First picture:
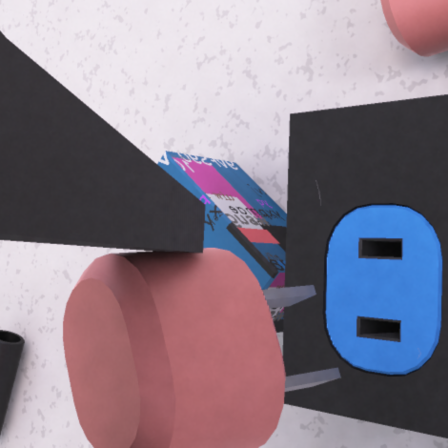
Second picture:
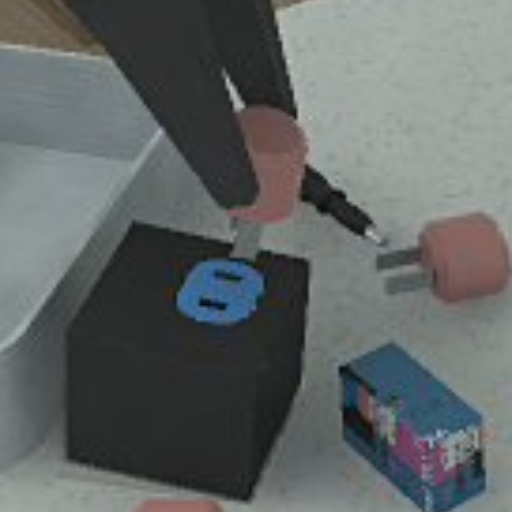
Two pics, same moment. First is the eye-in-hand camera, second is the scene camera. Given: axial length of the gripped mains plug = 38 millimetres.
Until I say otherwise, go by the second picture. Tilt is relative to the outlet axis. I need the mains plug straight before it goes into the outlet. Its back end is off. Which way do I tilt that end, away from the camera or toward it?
Toward the camera.
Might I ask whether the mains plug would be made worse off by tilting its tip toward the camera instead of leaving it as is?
Yes
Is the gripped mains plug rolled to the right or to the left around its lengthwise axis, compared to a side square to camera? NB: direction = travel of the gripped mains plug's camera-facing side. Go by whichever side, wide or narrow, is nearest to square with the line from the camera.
Right
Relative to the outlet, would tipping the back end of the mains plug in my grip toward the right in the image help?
No
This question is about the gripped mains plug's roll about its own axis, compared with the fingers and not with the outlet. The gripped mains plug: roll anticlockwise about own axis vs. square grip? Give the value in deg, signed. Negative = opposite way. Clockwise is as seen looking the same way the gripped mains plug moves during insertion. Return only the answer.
20.7
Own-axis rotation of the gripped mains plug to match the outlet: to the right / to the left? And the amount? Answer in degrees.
Left, 21.1°
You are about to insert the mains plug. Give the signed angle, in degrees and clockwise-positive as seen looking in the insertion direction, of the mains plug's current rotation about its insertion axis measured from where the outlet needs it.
-21.1°
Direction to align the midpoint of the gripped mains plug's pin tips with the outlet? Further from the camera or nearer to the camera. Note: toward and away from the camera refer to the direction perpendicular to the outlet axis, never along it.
Nearer
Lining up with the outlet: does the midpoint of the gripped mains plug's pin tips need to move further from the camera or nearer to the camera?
Nearer
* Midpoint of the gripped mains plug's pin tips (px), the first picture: (314, 335)
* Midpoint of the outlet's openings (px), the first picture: (379, 288)
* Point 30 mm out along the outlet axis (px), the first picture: (251, 288)
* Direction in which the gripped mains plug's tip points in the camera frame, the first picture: [0.83, -0.01, 0.56]
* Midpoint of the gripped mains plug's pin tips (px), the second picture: (242, 243)
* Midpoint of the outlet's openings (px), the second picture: (220, 290)
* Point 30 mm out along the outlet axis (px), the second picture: (224, 204)
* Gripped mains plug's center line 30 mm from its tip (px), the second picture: (261, 155)
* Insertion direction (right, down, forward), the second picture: [-0.14, 0.82, 0.56]
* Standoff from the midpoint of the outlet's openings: 12 mm
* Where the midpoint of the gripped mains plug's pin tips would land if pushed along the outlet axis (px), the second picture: (240, 276)
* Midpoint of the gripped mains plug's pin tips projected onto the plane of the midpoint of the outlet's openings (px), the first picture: (360, 332)
